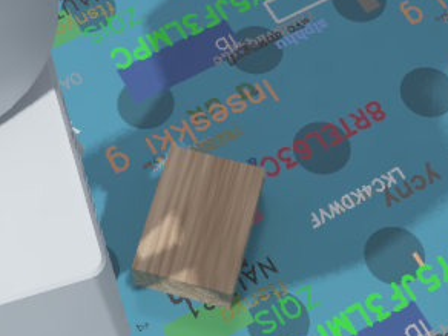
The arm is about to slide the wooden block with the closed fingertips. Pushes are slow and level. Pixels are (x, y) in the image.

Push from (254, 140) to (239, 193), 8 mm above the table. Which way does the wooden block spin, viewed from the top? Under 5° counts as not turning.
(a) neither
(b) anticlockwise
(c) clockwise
c
